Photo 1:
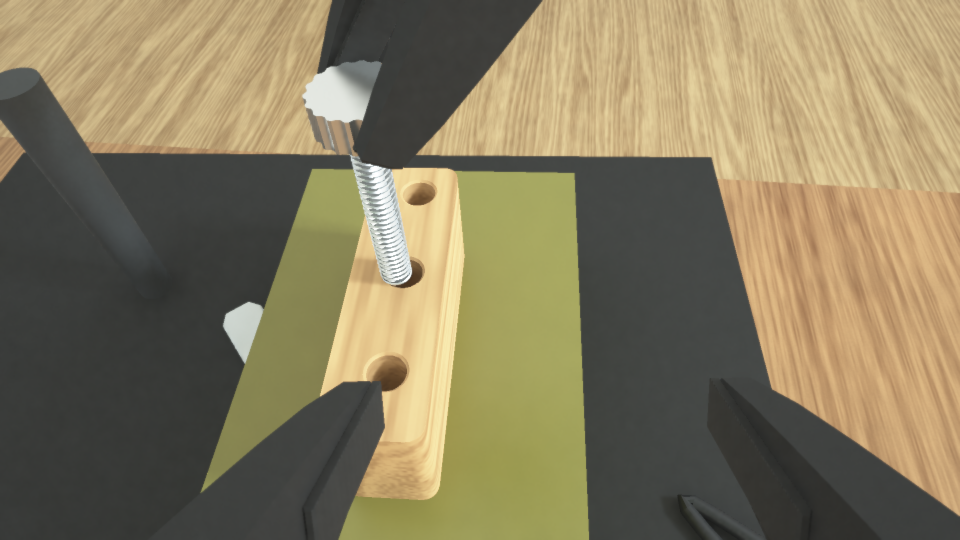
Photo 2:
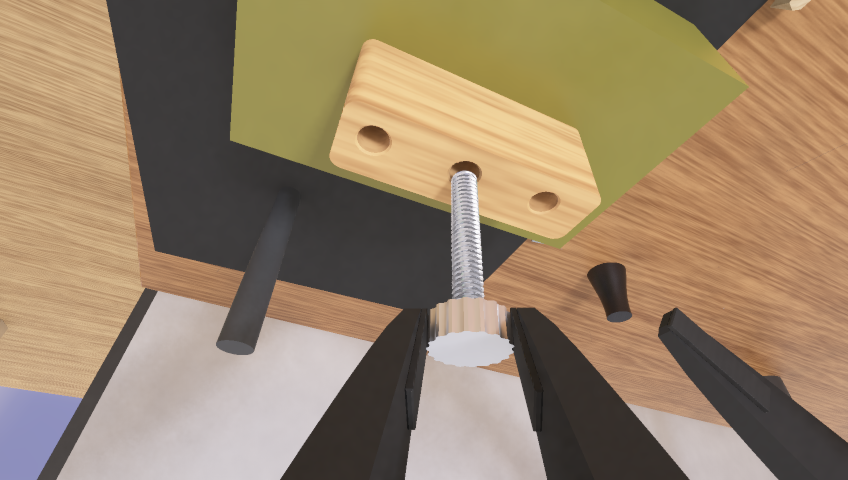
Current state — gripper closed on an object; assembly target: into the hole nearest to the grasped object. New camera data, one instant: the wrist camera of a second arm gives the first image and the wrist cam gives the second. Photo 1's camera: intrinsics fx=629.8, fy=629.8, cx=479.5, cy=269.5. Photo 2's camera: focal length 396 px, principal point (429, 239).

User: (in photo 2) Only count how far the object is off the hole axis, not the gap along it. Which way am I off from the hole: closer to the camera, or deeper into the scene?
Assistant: Deeper into the scene.
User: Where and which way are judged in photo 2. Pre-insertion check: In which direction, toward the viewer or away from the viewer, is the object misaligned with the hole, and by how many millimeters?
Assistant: Away from the viewer, 2.5 mm
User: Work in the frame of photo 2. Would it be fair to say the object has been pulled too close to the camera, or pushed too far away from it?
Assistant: pushed
